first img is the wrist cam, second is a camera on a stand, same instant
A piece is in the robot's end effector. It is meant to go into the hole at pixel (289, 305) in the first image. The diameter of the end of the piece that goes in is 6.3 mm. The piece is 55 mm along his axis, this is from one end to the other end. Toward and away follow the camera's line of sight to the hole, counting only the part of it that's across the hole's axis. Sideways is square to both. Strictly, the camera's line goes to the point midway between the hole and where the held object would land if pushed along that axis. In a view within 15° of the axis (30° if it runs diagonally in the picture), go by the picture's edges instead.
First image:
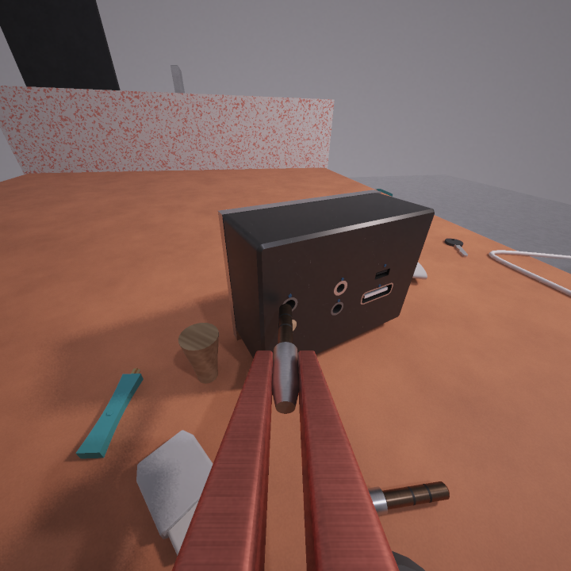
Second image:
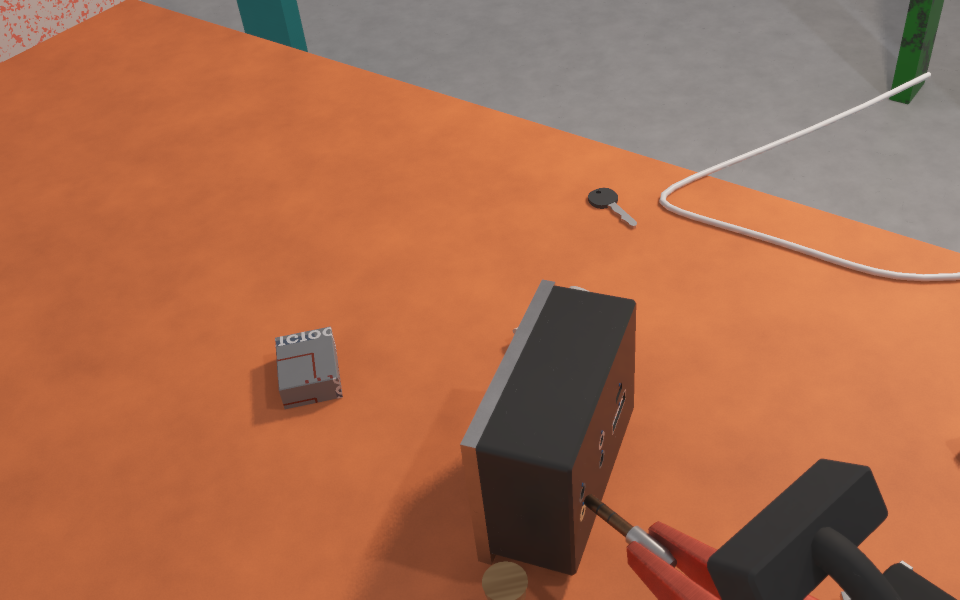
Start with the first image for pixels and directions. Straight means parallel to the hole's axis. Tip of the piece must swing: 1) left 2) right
1
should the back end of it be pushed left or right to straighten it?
right
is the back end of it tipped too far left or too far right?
left
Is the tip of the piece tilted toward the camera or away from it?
away
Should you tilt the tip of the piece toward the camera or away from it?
toward
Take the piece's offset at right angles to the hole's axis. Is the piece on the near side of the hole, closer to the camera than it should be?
Yes
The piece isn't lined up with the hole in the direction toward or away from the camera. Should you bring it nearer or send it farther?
Farther
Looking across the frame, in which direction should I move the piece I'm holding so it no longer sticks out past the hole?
To the right.
